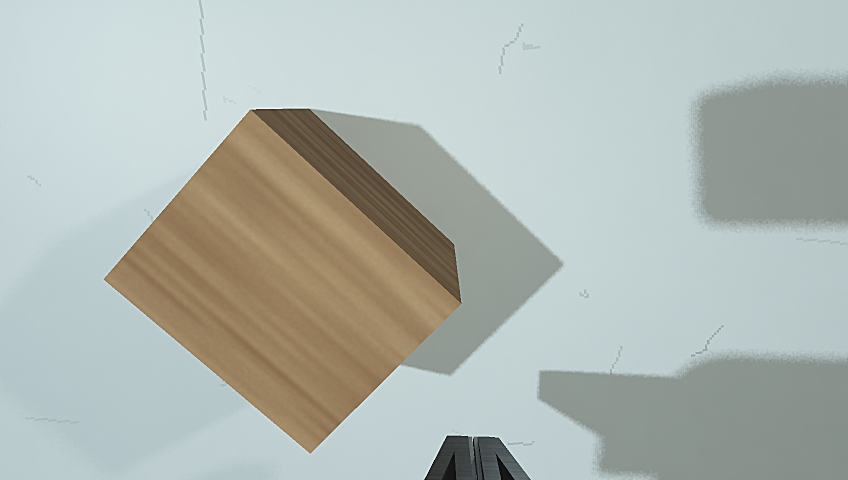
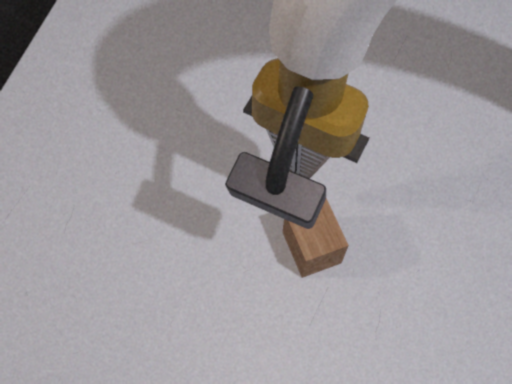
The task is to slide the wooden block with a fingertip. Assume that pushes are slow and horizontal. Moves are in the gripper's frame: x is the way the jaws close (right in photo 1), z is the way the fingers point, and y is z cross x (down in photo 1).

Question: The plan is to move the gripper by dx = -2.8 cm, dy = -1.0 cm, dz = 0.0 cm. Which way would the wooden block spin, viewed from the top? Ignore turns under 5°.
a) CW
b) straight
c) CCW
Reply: a
